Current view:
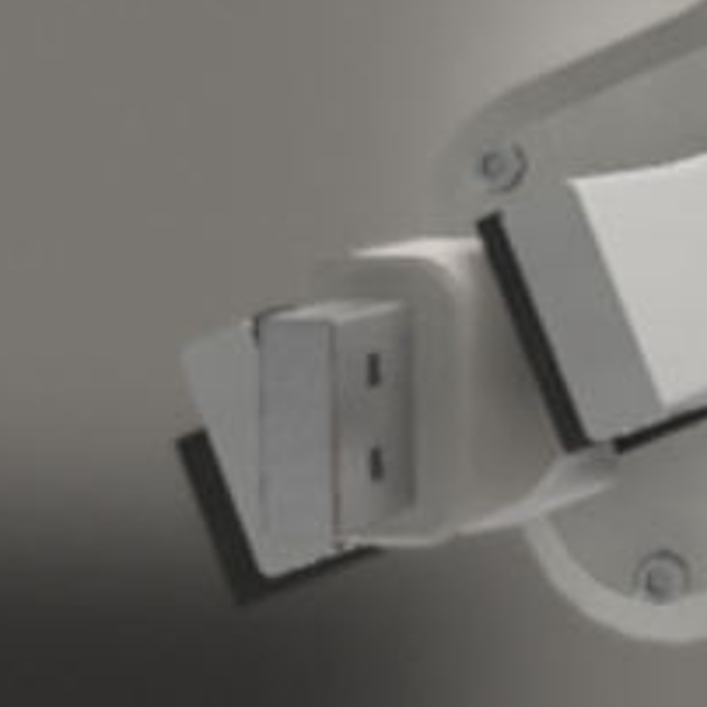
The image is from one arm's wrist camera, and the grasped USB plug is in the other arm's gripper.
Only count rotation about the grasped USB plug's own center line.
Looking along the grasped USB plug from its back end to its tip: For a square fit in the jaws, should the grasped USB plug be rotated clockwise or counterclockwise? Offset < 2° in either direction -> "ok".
clockwise
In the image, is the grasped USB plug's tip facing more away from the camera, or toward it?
toward
